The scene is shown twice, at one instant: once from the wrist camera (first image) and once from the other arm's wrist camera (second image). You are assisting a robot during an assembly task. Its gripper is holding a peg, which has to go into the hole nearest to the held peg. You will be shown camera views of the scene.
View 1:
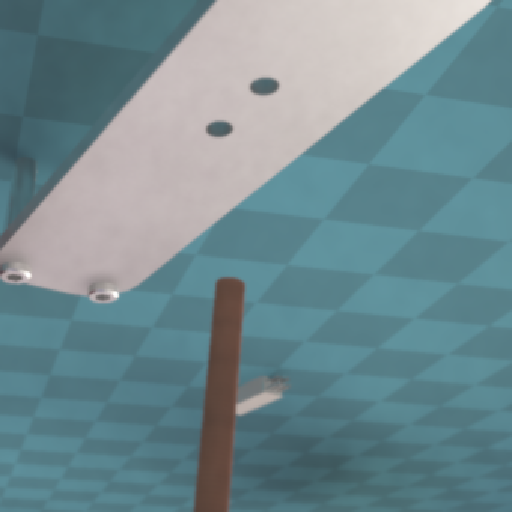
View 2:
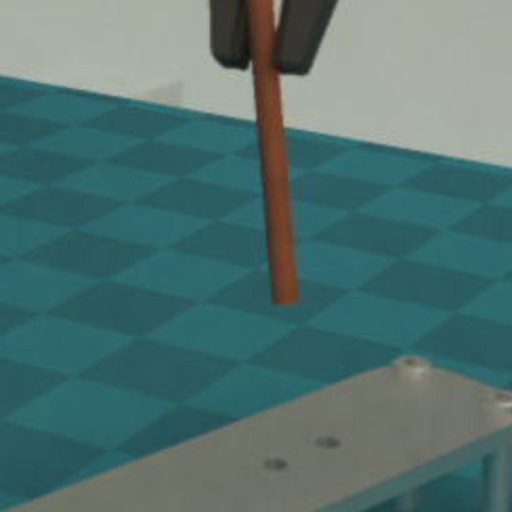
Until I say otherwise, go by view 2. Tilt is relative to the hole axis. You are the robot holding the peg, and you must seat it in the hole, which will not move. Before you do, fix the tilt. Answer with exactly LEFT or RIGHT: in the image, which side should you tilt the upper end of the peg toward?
RIGHT
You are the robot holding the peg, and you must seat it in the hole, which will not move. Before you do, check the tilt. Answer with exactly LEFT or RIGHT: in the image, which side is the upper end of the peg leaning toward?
LEFT
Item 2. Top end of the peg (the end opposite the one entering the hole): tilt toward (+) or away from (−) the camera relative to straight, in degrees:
-4°
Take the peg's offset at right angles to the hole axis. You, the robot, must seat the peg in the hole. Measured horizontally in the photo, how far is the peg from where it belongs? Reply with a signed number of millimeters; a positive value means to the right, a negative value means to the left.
+0.6 mm
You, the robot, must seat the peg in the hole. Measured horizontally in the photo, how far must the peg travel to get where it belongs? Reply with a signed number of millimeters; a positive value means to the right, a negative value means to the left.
-0.6 mm
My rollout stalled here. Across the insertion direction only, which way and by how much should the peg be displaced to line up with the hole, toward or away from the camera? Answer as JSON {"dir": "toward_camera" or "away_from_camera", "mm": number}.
{"dir": "toward_camera", "mm": 1.3}
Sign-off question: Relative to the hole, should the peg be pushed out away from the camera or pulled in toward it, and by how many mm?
In toward the camera, 1.3 mm
